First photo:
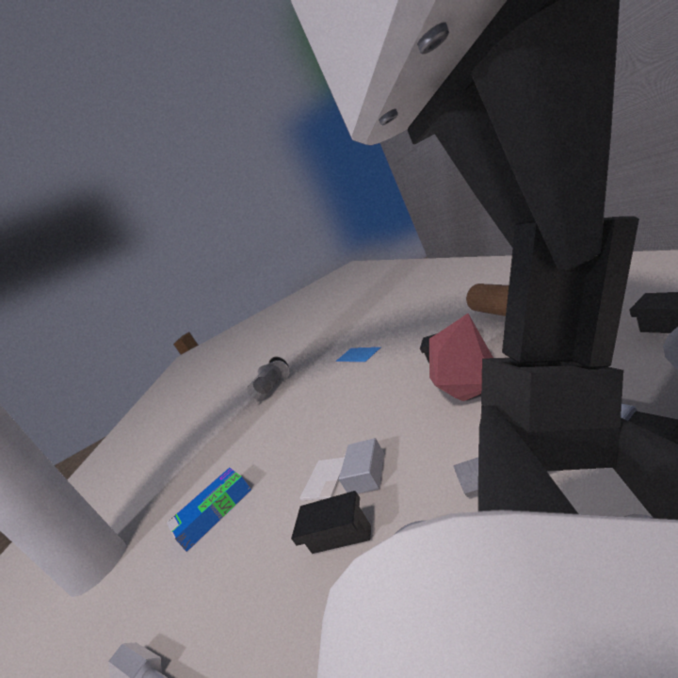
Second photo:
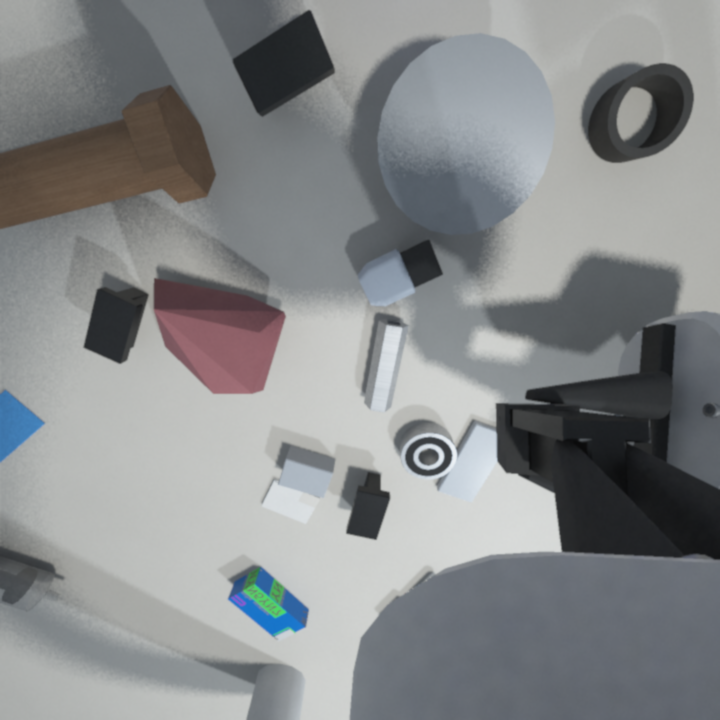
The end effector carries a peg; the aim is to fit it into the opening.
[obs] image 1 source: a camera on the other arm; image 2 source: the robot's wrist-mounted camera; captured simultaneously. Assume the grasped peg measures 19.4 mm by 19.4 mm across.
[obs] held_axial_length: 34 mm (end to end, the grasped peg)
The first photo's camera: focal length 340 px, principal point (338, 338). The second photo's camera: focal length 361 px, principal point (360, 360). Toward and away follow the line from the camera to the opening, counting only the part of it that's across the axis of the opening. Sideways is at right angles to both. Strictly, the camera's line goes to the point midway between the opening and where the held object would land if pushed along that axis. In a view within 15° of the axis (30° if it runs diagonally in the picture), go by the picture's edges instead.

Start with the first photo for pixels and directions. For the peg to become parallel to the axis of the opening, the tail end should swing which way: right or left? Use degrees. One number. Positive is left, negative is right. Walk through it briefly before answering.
Tip at (545, 357)
20 mm back along its center line: (555, 281)
If it were straight, that would be at (548, 281)
The difference has a component of 7.6 px right
At about 4.64 px/mm, that's 7.6 / 4.64 = 1.6 mm
Its tail end leans asin(1.6 / 20) = 5° that way, so its tip points left
Answer: 5

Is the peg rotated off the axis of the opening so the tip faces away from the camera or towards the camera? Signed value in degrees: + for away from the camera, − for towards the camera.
8
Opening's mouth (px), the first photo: (544, 363)
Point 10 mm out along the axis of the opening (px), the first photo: (546, 325)
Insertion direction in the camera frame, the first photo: [0.02, 1.00, 0.09]
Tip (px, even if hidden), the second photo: (543, 440)
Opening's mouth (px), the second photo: (542, 440)
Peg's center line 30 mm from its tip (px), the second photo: (597, 457)
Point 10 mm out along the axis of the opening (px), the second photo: (551, 443)
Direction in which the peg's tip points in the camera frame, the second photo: [0.07, 0.08, 0.99]
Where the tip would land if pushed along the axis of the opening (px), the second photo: (542, 439)
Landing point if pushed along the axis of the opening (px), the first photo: (545, 363)
